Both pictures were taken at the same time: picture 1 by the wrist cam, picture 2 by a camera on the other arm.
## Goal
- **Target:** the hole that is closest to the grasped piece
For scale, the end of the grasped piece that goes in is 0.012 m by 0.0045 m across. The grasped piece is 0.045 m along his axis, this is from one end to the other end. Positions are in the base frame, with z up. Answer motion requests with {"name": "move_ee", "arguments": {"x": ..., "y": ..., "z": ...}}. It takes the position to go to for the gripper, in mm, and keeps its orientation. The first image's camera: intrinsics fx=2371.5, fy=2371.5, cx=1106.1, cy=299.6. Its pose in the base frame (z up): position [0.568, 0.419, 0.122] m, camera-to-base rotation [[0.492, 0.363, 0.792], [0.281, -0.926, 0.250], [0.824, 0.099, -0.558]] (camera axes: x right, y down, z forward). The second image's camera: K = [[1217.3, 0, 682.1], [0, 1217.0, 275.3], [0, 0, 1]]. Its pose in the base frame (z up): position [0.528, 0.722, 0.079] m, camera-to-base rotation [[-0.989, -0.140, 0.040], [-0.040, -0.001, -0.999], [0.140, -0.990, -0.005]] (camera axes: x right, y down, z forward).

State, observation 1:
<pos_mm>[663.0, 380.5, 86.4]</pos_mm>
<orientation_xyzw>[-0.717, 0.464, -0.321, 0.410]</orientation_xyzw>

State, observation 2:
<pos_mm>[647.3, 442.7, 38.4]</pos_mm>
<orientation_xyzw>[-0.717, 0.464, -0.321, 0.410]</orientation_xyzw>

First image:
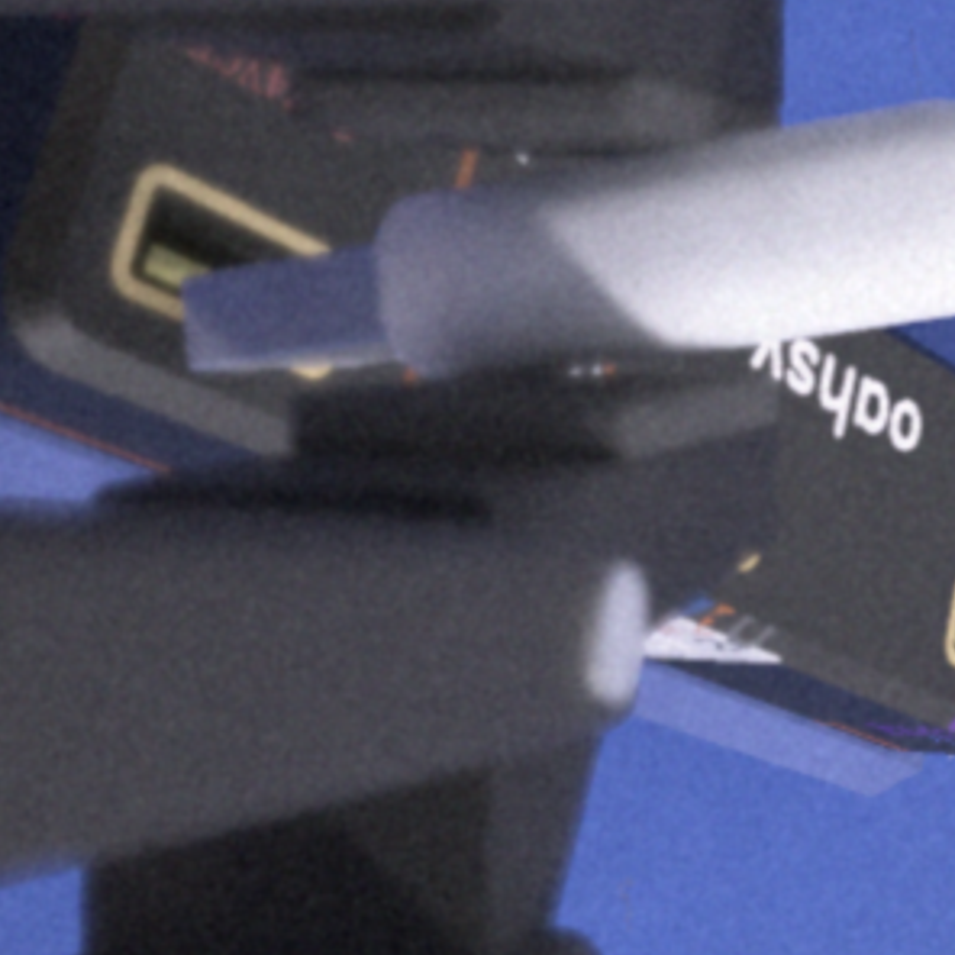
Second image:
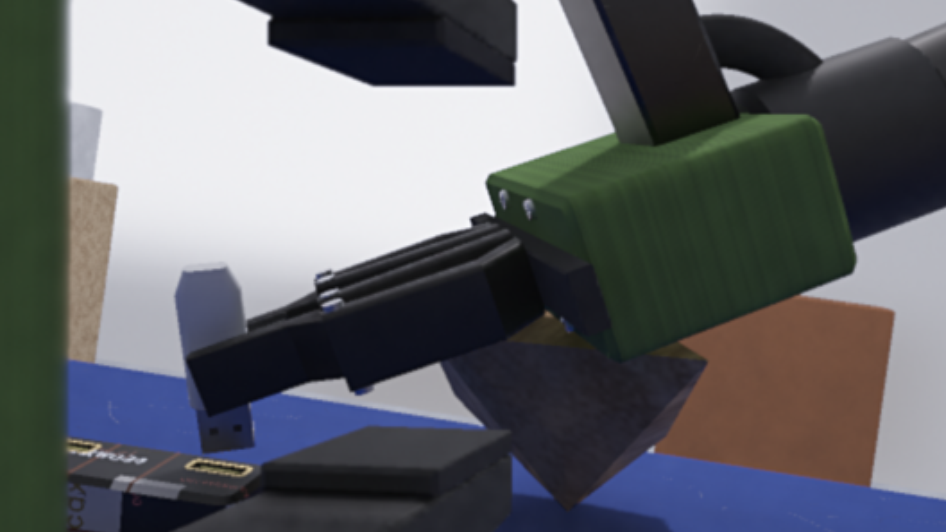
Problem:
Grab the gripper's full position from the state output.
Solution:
[647.3, 442.7, 38.4]
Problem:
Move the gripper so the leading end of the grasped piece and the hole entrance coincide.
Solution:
{"name": "move_ee", "arguments": {"x": 648.0, "y": 445.2, "z": 33.8}}
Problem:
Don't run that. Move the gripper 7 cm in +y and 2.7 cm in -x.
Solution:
{"name": "move_ee", "arguments": {"x": 620.3, "y": 512.7, "z": 38.4}}
